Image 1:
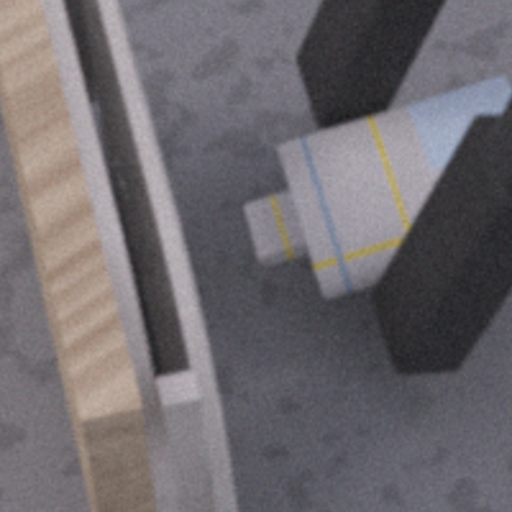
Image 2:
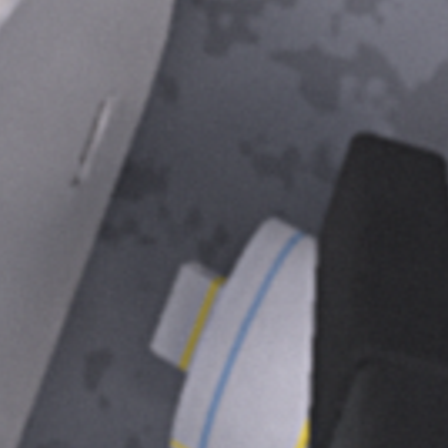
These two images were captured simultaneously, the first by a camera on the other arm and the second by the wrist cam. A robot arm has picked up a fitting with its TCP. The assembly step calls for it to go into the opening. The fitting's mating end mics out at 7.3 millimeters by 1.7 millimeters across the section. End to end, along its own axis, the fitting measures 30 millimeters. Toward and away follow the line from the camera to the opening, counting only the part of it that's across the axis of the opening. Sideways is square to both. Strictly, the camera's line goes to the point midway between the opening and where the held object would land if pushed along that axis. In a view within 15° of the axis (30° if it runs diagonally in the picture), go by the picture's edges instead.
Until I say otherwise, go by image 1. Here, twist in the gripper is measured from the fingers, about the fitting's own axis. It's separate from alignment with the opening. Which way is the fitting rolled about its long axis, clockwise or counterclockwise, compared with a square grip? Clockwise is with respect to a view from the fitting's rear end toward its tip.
Clockwise
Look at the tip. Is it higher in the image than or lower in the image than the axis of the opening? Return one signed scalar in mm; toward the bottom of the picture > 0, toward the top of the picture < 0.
9.1
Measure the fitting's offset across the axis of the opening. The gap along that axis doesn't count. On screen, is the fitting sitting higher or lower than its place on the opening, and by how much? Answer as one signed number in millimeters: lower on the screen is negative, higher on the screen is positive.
-9.1 mm
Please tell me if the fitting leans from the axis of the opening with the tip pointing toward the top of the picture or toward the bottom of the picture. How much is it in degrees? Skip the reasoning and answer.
6° down
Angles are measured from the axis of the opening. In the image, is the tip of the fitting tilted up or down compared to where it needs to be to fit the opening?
down
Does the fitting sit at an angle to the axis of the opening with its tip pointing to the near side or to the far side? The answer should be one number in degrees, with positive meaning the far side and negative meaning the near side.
7
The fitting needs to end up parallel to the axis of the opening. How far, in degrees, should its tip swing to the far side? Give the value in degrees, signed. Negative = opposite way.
-7
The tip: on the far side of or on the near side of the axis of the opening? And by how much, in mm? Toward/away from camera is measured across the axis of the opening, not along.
4.4 mm to the near side
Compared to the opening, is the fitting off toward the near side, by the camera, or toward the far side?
Toward the near side, 4.4 mm.
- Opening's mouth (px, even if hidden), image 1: (137, 169)
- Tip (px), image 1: (252, 236)
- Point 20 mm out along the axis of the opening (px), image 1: (324, 131)
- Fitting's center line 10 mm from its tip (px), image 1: (345, 207)
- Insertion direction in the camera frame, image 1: [-0.97, 0.21, -0.12]
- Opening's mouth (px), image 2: (92, 144)
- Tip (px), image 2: (171, 304)
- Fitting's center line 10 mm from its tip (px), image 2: (277, 366)
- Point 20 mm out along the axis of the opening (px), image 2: (322, 253)
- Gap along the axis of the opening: 9.9 mm
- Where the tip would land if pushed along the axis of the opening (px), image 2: (62, 251)
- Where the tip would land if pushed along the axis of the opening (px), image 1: (158, 255)
